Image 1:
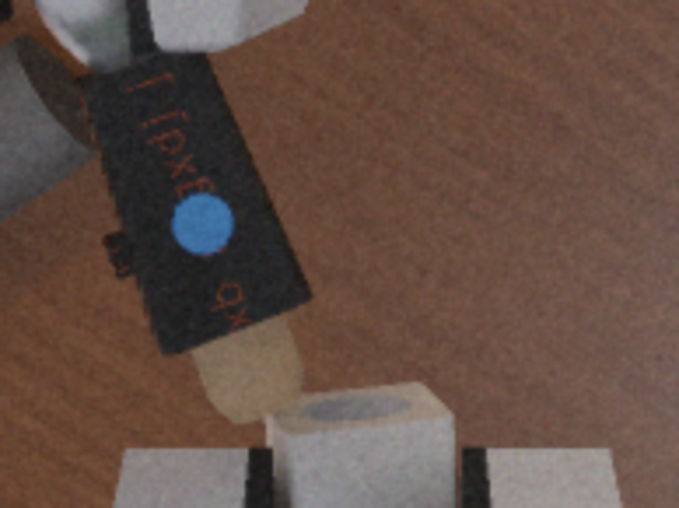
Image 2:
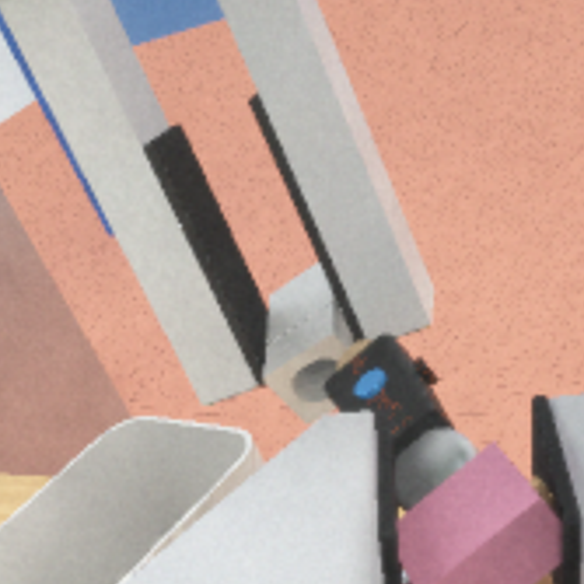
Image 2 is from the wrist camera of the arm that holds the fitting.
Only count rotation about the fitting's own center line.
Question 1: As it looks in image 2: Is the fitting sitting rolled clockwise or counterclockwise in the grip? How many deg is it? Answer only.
counterclockwise, 32.5 degrees
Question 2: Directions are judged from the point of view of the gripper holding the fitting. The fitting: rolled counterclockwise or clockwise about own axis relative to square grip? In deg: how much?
counterclockwise, 32.5 degrees
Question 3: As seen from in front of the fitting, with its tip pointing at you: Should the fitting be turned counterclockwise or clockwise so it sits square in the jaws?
counterclockwise
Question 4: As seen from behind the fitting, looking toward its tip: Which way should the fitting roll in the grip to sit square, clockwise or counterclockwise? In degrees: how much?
clockwise, 32.5 degrees
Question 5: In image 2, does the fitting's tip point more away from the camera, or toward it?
away
